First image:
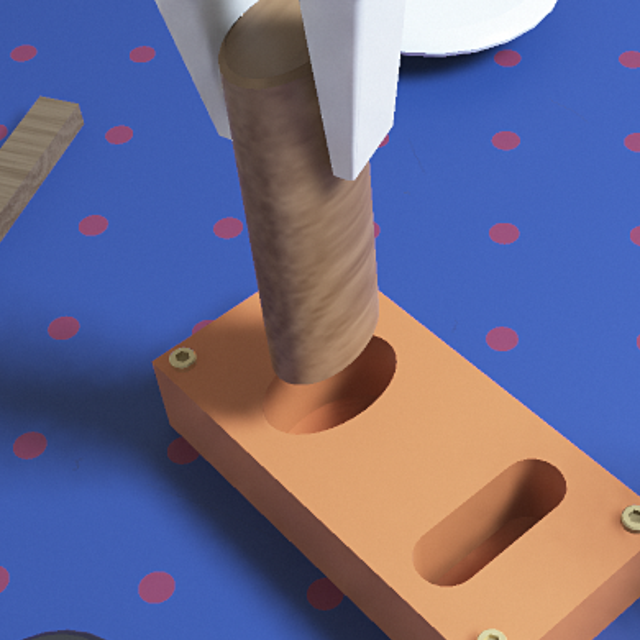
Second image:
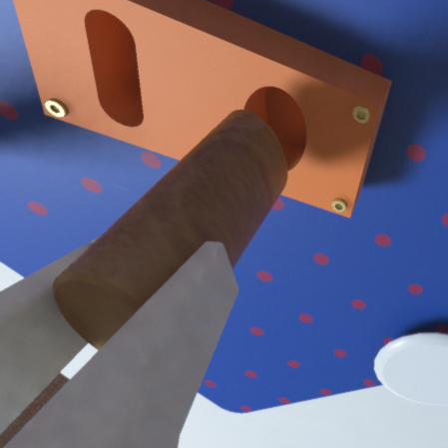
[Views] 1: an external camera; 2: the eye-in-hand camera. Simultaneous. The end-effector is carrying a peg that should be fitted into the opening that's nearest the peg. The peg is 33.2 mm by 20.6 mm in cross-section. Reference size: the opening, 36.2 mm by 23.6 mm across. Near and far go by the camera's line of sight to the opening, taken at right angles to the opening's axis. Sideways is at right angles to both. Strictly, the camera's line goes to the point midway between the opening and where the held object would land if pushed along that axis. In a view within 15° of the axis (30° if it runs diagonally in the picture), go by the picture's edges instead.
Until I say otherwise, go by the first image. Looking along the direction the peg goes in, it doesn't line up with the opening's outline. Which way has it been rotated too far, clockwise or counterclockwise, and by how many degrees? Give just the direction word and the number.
counterclockwise 19.2
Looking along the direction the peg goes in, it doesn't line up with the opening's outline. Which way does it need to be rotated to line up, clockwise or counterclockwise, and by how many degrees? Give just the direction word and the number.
clockwise 19.2
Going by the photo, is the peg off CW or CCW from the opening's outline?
It's off 19.2° CCW.
